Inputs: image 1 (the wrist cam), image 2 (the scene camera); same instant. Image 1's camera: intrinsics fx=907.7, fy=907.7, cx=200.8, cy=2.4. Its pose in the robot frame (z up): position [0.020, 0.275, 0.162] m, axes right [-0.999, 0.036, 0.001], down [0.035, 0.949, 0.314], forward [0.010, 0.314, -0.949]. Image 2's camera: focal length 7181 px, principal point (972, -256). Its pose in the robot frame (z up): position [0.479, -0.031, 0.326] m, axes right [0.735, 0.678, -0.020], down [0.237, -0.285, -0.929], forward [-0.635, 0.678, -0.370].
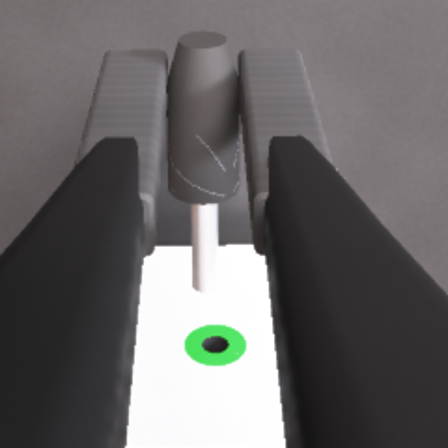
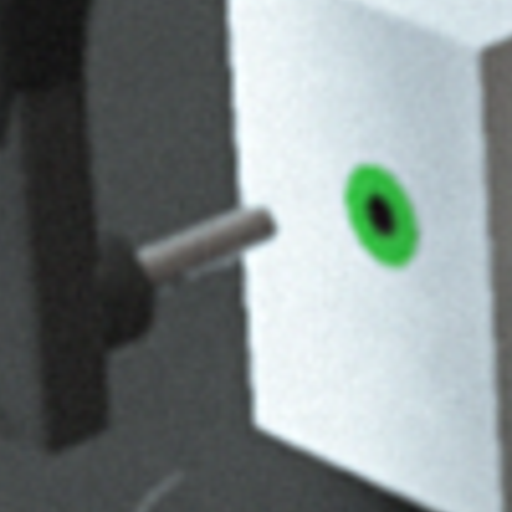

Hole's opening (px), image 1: (215, 344)
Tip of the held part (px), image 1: (204, 288)
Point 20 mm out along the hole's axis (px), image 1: (215, 240)
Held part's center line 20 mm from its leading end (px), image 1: (203, 174)
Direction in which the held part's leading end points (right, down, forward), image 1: [0.01, 0.95, 0.31]
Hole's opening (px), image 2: (381, 215)
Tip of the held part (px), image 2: (269, 220)
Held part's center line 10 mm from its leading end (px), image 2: (185, 256)
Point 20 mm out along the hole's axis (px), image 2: (217, 285)
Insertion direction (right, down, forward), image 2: [0.70, -0.28, 0.66]
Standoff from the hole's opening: 14.9 mm
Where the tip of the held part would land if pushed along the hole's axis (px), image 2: (390, 169)
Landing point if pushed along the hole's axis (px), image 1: (205, 367)
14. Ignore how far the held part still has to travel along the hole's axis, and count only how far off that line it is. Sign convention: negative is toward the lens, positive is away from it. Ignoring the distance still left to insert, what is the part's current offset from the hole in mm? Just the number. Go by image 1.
-5.4
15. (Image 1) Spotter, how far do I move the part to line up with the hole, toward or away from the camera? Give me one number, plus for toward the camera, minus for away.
-5.4 mm
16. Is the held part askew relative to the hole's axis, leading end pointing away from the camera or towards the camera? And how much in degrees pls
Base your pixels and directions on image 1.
0.0°
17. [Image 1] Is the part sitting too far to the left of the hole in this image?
Yes
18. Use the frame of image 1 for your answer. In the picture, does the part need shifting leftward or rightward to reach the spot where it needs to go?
It needs shifting rightward.
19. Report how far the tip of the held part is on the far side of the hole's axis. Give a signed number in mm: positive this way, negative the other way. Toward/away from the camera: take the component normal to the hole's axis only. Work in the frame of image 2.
-4.3
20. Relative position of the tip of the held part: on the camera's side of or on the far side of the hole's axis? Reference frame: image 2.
Camera's side
